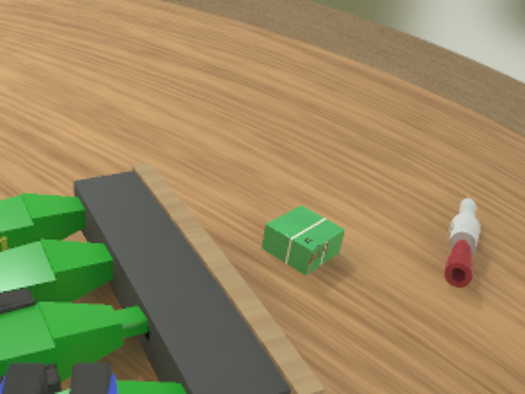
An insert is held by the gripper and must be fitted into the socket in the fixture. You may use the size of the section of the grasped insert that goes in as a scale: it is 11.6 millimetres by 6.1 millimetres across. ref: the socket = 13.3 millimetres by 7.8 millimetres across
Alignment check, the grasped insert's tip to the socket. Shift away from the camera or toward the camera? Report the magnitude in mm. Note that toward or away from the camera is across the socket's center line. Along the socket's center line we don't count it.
Unclear from this view: probably between 1 mm toward and 10 mm away. I'd look again from closer, or from another side.
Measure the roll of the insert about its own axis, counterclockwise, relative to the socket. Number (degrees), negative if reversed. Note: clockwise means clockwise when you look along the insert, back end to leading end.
+8
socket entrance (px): [143, 324]
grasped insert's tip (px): [142, 318]
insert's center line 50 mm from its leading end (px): [10, 350]
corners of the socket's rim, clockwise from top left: [137, 305], [149, 328], [149, 343], [136, 320]
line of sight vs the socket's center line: 75°
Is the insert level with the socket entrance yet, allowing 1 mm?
yes
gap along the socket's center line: 0 mm
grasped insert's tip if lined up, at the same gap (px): [142, 324]
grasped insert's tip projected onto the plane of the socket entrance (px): [143, 318]
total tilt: 0°
